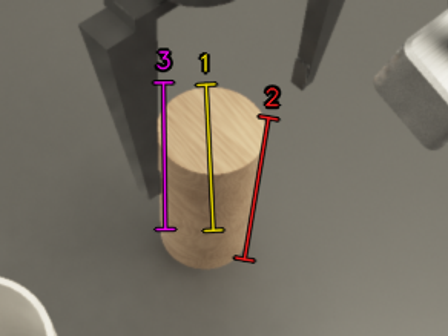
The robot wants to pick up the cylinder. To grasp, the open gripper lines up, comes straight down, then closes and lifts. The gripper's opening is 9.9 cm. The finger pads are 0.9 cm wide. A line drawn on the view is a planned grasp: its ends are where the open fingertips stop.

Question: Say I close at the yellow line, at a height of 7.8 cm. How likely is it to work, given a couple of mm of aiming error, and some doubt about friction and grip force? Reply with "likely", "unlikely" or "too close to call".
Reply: likely
